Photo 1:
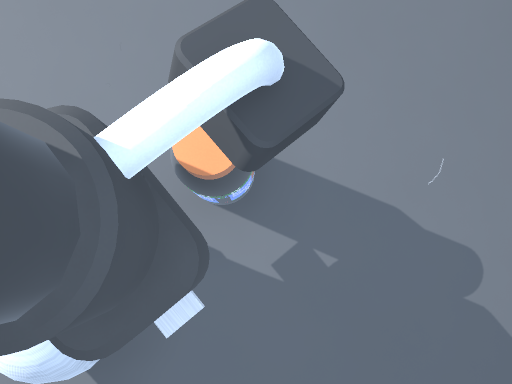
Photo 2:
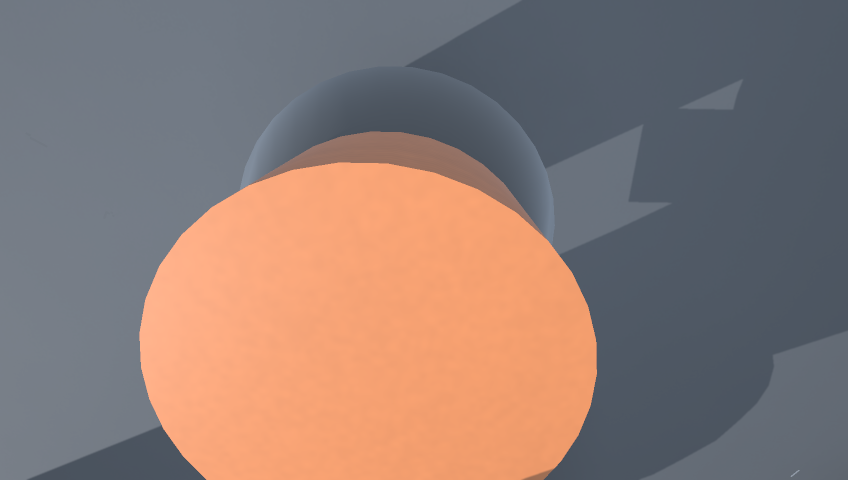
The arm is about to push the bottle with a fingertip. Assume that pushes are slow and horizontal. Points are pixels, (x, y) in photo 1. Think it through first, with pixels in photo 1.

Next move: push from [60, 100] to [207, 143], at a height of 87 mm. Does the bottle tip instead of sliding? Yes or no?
Center of mass: [216, 160]
The push is 87 mm up, and the edge of the base is 19 mm past the center of mass.
Tipping takes table friction over about 0.2, and most tables have more.
Answer: Yes
